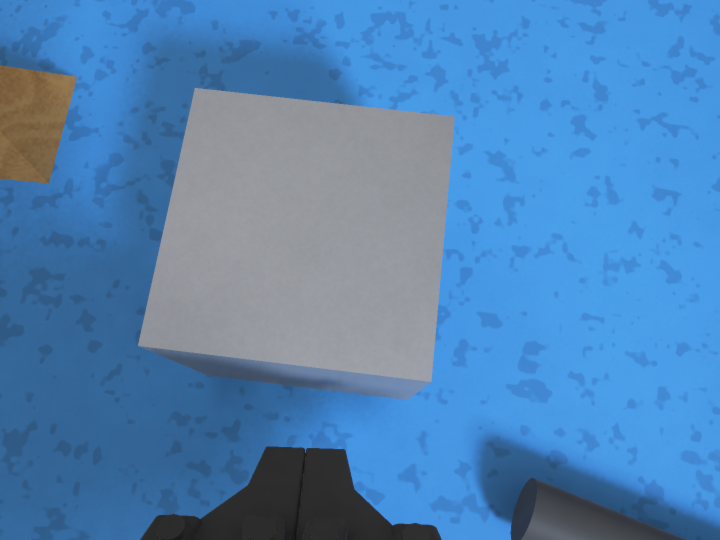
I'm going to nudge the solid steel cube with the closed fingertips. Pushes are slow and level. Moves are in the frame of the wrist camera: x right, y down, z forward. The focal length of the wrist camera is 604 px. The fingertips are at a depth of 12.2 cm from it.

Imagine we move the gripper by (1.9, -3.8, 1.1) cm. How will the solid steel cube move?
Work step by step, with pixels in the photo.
The push goes from (306, 479) to (399, 288).
In the photo, it goes mostly up.
The center of mass is at (314, 263). Projected to the push's height, it's at (311, 251).
The push's line passes right of the center of mass.
Pushing up, right of the center of mass, turns it counterclockwise.
Answer: It slides, and turns counterclockwise by about 30° (seen from above).

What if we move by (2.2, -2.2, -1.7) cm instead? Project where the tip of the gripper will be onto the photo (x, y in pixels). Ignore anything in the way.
(423, 385)

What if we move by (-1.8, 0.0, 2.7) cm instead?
(245, 441)
